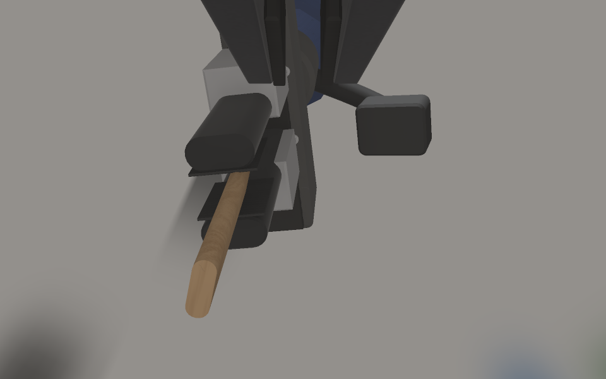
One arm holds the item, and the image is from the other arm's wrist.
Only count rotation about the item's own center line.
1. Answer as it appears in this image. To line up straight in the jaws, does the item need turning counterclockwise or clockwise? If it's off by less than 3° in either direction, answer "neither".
counterclockwise

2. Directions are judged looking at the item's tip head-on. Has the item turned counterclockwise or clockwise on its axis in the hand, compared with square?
clockwise

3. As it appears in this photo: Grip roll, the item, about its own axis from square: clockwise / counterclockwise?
clockwise
